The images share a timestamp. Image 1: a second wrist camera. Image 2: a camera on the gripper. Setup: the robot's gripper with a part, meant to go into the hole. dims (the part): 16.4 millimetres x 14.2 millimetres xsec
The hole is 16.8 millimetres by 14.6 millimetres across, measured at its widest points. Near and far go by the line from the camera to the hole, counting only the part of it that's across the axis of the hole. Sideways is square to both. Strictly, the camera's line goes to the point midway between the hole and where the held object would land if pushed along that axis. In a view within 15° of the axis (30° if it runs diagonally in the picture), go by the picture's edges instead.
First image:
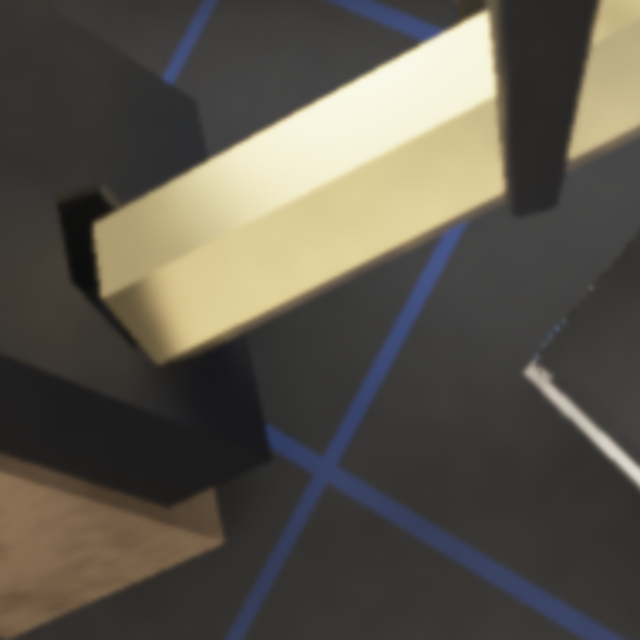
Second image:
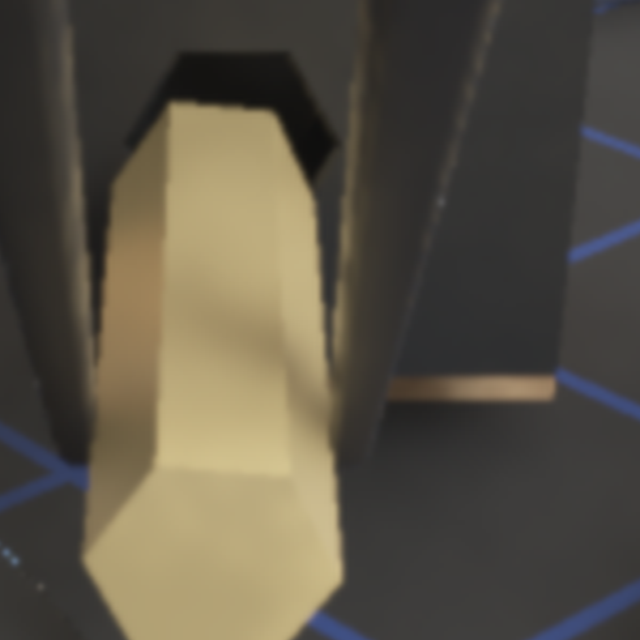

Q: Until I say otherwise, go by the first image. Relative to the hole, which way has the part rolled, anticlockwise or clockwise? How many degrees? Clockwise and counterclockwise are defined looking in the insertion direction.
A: Clockwise, 5°
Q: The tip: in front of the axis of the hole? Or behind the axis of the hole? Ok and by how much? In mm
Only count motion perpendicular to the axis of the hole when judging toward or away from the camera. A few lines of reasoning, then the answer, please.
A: The first image: tip at (147,290), hole at (118,265)
The second image: tip at (213,192), hole at (232,148)
Let g be the gap along the axis, d the offset away from the first image's camera, and s the offset downward in the first image
s ≈ 3.3 mm
In the first image it looks 1.2 mm out along the axis: 0.87 g + 0.49 d - 0.01 s = 1.2
In the second image it looks 3.5 mm out along the axis: 0.38 g + 0.78 d + 0.5 s = 3.5
Solving: g = 0.1 mm, d = 2.3 mm
=> Behind, 2.3 mm
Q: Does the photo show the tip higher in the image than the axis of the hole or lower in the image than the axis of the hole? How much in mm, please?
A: Lower, 3.3 mm
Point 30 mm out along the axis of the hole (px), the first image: (384,125)
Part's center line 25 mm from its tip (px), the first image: (365,178)
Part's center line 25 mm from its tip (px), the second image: (213,333)
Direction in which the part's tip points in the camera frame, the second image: [0.00, -0.64, 0.77]
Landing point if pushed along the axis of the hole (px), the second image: (213,191)
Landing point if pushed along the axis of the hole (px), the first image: (145,291)
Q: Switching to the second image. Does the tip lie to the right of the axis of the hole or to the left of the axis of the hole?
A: Left
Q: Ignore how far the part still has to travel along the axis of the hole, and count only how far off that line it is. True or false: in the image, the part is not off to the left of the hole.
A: False
